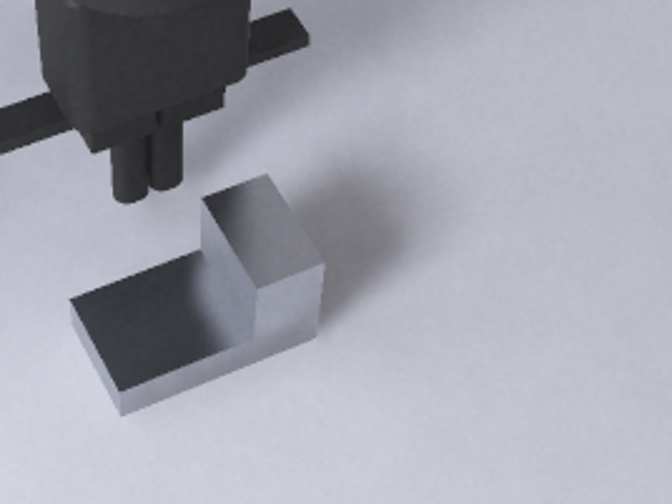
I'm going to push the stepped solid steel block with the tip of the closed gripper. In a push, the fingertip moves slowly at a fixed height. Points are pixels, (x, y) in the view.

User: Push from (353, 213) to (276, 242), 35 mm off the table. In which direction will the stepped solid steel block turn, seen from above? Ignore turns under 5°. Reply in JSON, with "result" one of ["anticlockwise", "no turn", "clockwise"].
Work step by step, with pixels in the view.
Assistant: In the view, it goes mostly left.
The center of mass is at (218, 295). Projected to the push's height, it's at (220, 261).
The push's line passes through the center of mass.
Pushing left, through the center of mass, slides it with almost no turn.
Answer: {"result": "no turn"}
